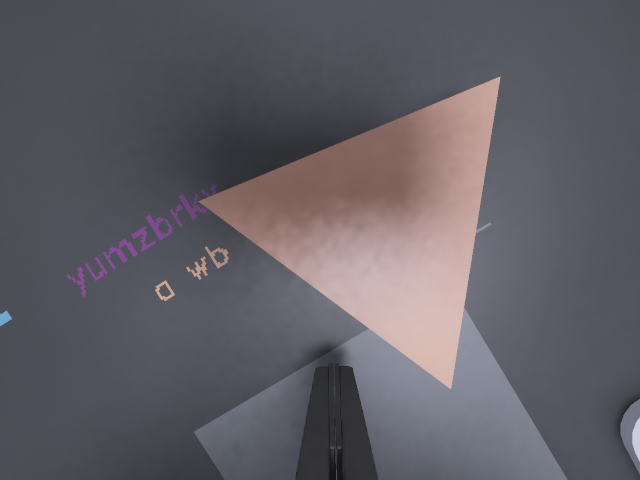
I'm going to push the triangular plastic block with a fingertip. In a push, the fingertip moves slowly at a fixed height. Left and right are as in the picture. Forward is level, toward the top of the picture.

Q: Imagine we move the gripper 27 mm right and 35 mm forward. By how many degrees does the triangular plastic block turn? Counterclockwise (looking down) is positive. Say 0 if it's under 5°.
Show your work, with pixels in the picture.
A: The push goes from (334, 379) to (433, 255).
In the picture, it goes mostly up.
The center of mass is at (375, 223).
The push's line passes right of the center of mass.
Pushing up, right of the center of mass, turns it counterclockwise.
Answer: 38
